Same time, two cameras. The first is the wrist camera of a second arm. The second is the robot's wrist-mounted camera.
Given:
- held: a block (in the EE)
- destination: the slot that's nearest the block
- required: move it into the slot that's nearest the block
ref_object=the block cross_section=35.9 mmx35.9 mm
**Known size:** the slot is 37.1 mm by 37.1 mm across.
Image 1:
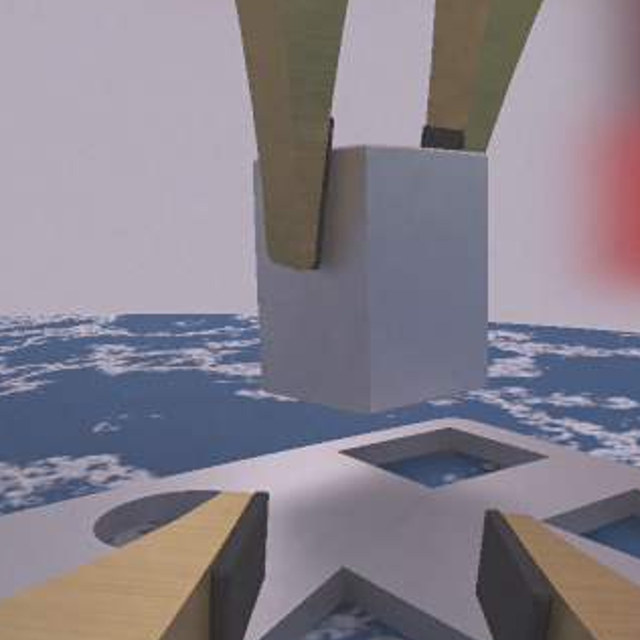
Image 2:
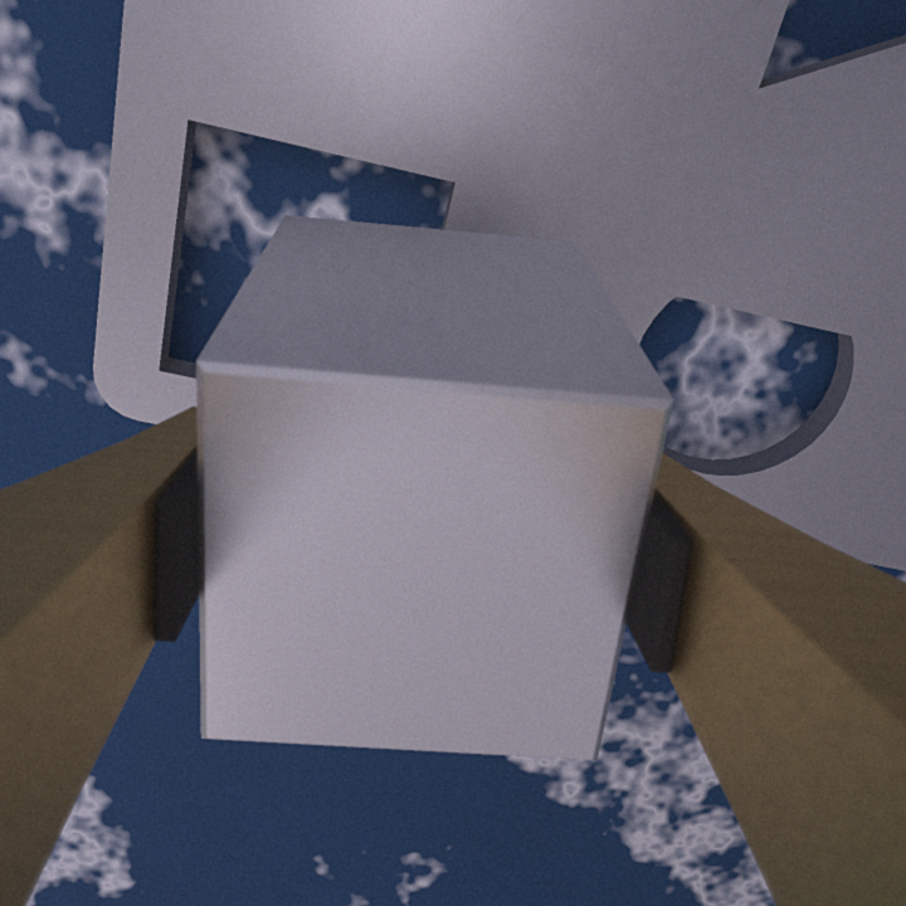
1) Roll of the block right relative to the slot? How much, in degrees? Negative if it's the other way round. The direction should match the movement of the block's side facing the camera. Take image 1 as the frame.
+7.6

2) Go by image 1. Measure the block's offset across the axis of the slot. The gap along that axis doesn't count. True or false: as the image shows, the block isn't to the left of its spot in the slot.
False

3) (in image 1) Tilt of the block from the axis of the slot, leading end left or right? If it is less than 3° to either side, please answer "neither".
neither

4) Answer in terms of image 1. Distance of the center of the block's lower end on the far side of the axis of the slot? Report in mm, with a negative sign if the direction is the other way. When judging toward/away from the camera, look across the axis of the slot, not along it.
-9.4

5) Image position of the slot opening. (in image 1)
(442, 453)

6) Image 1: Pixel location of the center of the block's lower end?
(374, 390)

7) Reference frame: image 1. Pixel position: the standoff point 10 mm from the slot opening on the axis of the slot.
(442, 413)

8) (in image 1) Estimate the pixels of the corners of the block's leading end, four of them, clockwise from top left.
(266, 392), (376, 370), (483, 388), (371, 415)

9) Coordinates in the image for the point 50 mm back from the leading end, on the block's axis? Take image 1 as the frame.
(370, 165)

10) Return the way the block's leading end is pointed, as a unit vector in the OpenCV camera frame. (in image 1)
[0.01, 0.94, 0.35]

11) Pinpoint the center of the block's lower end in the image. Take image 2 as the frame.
(419, 363)

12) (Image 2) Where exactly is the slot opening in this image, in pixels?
(301, 280)

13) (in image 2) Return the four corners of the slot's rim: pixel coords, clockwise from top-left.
(187, 119), (455, 182), (400, 419), (158, 371)

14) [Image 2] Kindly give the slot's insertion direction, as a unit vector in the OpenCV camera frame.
[-0.03, -0.42, 0.91]

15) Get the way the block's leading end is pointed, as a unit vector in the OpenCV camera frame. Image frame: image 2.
[-0.03, -0.42, 0.91]

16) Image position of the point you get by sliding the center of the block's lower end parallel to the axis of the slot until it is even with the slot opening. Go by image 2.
(419, 321)

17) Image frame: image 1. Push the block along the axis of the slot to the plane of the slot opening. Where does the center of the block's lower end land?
(376, 465)

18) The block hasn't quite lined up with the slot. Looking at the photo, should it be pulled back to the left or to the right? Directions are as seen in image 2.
It should be pulled back to the left.

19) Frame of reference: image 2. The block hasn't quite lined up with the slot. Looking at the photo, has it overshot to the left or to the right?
It has overshot to the right.
